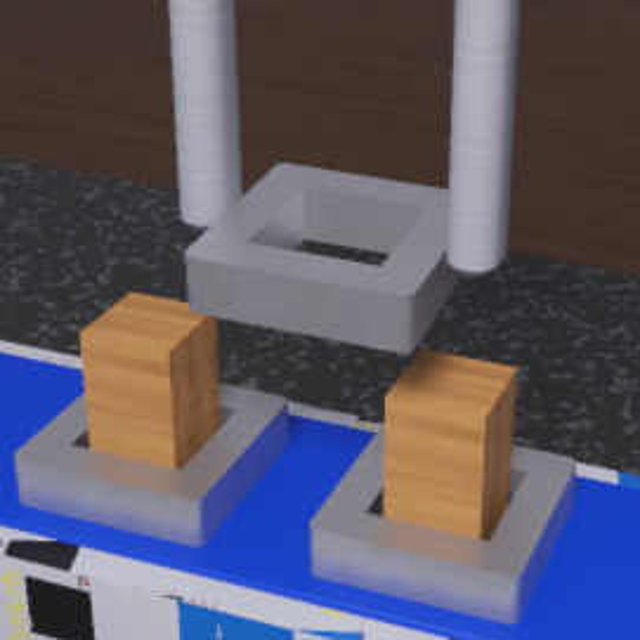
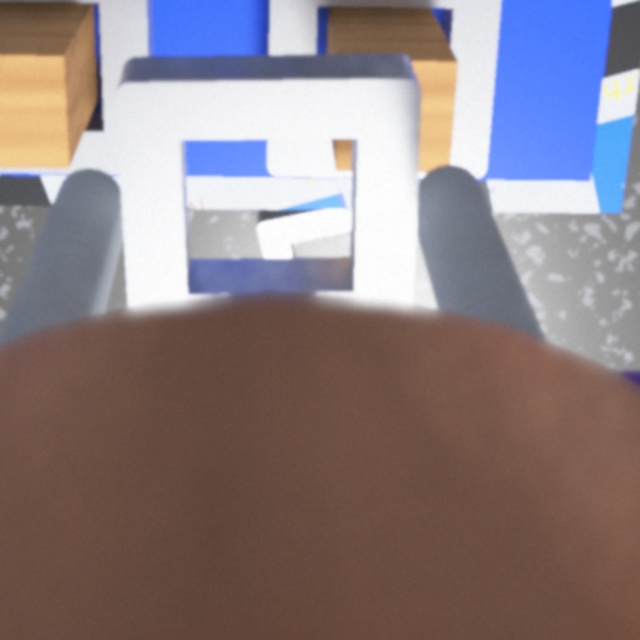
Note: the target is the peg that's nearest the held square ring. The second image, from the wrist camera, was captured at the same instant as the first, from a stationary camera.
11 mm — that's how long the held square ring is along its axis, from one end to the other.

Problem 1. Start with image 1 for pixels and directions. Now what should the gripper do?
Tilt the held square ring's back end 2.6° away from the camera, pivoting on its leading end. Shift the held square ring 0.0212 m right and 0.0035 m toward the camera. Then guide it straight on.
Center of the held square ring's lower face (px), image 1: (340, 278)
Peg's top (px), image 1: (452, 382)
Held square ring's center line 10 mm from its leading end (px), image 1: (339, 230)
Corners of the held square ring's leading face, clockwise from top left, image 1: (281, 213), (482, 248), (410, 356), (184, 312)
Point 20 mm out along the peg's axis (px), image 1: (456, 287)
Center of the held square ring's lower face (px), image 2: (269, 185)
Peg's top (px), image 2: (395, 117)
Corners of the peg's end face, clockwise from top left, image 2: (339, 60), (458, 62), (450, 173), (335, 171)
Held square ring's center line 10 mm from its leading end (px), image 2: (270, 215)
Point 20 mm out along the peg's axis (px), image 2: (409, 162)
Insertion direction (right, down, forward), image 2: [-0.02, -0.37, 0.93]
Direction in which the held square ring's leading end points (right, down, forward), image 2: [-0.03, -0.41, 0.91]
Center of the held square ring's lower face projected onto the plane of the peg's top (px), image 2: (268, 139)
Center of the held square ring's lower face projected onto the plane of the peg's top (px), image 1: (340, 371)
